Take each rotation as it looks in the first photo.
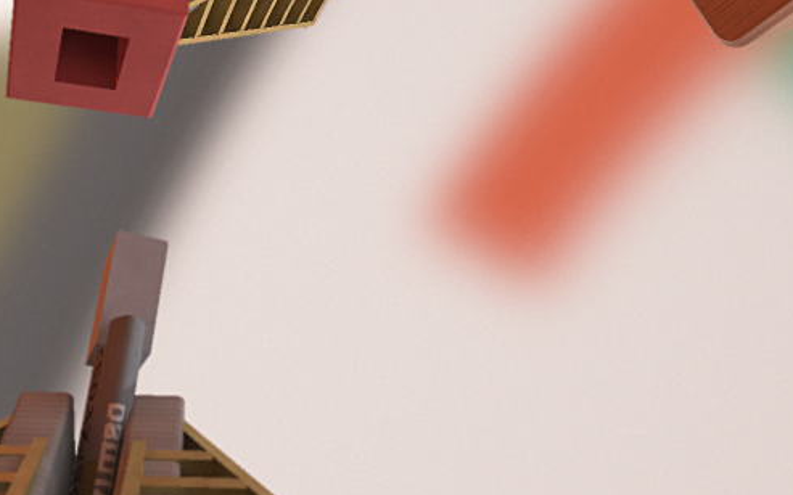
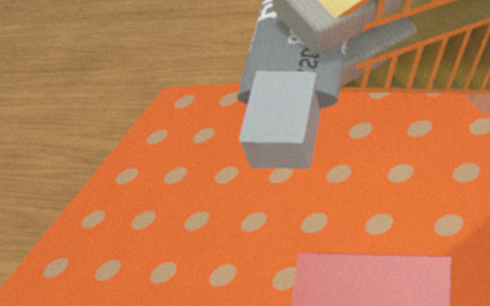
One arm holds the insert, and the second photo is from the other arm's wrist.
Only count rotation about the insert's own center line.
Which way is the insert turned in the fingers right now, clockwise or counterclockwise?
Clockwise

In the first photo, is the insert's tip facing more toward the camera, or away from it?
Away
